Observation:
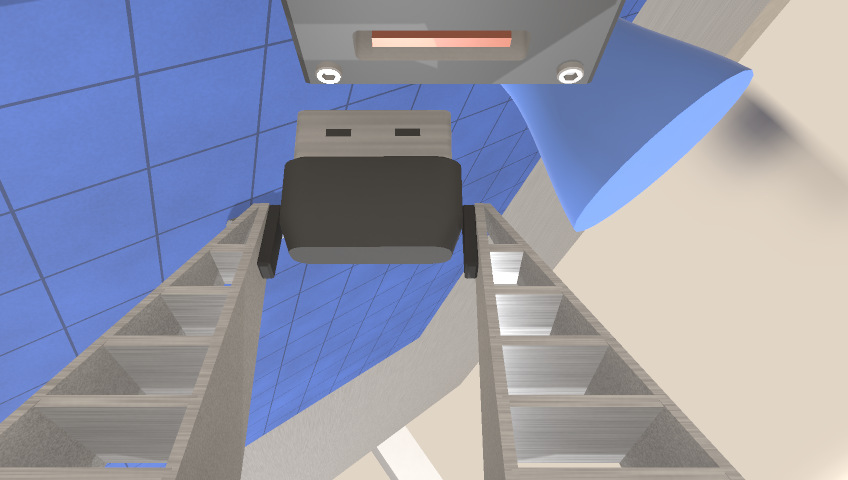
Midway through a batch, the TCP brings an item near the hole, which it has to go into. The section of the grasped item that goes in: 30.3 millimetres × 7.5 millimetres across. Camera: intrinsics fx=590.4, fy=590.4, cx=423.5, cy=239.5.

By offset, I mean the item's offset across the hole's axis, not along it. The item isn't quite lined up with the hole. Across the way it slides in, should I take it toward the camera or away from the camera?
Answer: toward
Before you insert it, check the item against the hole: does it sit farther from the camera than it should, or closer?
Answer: Farther
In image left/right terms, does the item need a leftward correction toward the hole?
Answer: No
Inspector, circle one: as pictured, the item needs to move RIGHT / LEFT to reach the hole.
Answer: Right
